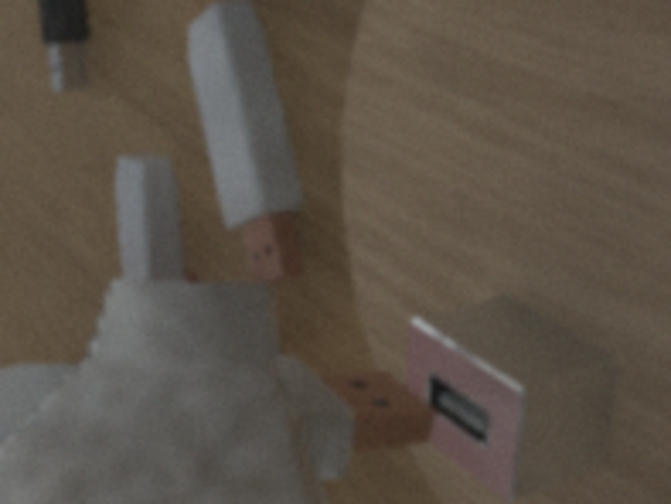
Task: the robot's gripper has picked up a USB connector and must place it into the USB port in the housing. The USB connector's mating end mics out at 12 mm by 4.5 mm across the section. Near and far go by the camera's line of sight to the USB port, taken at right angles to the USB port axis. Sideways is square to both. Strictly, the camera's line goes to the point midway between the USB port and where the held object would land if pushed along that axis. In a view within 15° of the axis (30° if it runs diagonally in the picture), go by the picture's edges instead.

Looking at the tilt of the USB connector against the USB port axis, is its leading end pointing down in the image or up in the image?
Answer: down
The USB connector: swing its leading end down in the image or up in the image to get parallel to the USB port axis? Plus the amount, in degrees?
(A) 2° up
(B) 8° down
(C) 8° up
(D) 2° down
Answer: C
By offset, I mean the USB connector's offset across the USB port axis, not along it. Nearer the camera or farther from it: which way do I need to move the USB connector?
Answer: Farther from it.
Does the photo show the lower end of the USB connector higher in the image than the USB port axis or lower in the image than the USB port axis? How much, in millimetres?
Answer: higher, 2.2 mm
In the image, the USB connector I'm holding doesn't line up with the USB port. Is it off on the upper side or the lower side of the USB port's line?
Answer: upper
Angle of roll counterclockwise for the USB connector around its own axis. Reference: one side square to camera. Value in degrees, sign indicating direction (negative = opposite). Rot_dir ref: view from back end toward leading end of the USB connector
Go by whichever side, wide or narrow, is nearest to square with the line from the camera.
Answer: -29
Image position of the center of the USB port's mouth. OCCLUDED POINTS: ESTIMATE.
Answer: [457, 409]
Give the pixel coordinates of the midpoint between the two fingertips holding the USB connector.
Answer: [191, 406]
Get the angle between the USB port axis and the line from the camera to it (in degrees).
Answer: 57°
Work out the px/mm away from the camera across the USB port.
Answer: 4.3
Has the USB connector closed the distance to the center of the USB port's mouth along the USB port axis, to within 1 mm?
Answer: no
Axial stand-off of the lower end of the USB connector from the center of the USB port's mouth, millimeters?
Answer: 7.9 mm
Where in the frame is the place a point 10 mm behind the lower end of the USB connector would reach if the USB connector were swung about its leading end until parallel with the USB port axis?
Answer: [337, 425]
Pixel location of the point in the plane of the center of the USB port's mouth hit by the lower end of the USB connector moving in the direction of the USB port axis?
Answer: [461, 390]
